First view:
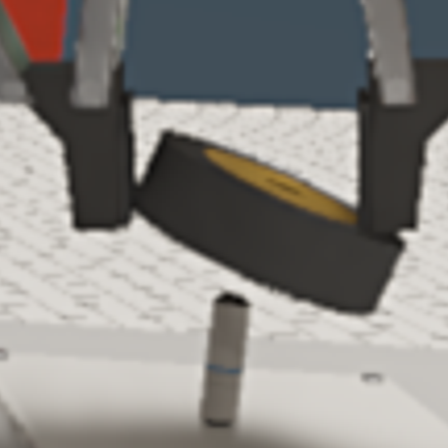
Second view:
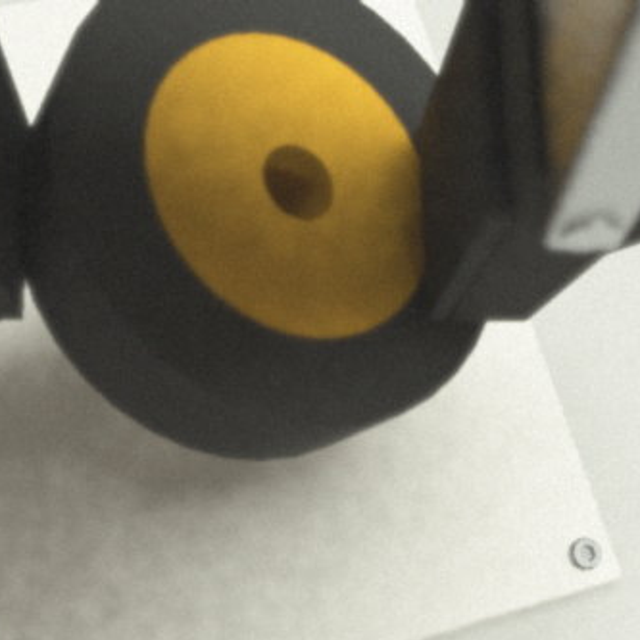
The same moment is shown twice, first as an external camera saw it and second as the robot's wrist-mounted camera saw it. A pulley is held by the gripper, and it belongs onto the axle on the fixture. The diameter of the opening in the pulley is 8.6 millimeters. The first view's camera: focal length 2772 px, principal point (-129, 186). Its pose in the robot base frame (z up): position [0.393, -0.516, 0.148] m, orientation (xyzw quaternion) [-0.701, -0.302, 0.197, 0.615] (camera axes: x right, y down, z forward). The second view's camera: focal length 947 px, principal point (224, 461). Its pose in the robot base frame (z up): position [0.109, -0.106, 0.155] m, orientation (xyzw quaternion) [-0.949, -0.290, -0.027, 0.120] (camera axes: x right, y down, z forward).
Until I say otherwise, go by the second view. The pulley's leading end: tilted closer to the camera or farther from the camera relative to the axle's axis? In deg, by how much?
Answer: 5 degrees closer
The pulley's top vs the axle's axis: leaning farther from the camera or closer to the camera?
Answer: Farther
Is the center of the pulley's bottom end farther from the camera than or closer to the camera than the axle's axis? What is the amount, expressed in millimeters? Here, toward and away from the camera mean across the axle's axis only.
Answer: 11.0 mm closer
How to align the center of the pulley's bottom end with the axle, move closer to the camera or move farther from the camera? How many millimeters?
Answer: 11.0 mm farther
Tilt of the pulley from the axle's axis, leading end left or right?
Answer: Left
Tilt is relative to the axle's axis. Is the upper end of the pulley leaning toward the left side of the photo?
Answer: No
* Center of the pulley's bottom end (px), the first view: (250, 259)
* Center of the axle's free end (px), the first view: (233, 293)
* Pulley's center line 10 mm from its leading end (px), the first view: (271, 214)
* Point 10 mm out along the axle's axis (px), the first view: (238, 245)
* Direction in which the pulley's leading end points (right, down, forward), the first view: [-0.40, 0.90, 0.18]
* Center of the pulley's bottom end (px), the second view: (233, 244)
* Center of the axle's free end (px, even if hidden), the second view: (204, 192)
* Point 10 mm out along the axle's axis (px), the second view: (212, 152)
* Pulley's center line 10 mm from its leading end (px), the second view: (272, 207)
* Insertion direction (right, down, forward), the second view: [-0.12, 0.21, 0.97]
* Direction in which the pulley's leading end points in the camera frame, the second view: [-0.42, 0.21, 0.88]
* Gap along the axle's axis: 9.6 mm
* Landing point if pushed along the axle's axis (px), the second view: (223, 276)
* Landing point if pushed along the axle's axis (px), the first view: (244, 306)
